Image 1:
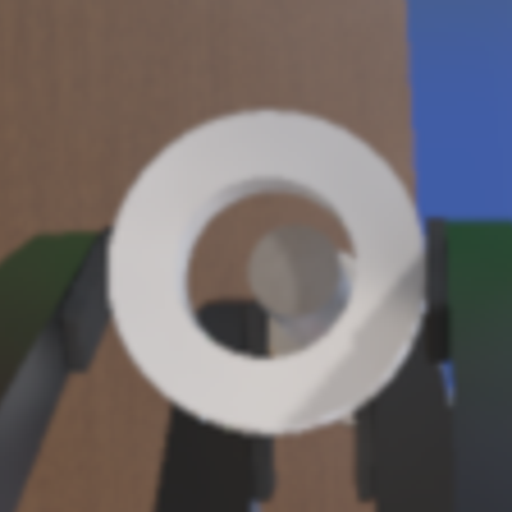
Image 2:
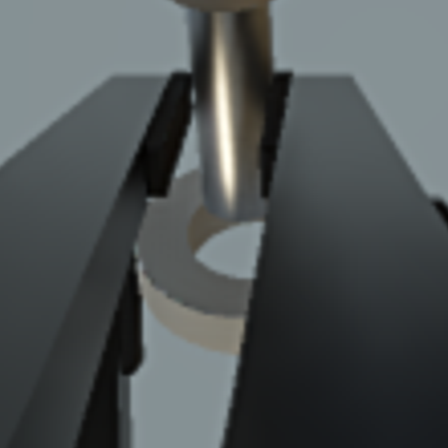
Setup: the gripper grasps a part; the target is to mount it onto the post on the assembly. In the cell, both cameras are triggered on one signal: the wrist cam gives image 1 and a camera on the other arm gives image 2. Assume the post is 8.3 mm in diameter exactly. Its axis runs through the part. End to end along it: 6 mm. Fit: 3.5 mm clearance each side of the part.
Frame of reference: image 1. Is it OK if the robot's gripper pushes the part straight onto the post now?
Yes. It's lined up and straight, so slide it straight on.
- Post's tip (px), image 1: [294, 270]
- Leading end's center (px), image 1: [272, 278]
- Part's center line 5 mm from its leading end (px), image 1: [265, 268]
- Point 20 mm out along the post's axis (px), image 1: [270, 229]
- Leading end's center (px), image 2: [258, 230]
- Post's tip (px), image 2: [242, 196]
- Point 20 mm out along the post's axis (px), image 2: [253, 329]
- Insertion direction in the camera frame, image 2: [0.00, -0.82, -0.57]
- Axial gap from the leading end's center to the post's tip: 4 mm
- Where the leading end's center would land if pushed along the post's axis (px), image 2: [256, 203]
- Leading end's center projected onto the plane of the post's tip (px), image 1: [276, 284]
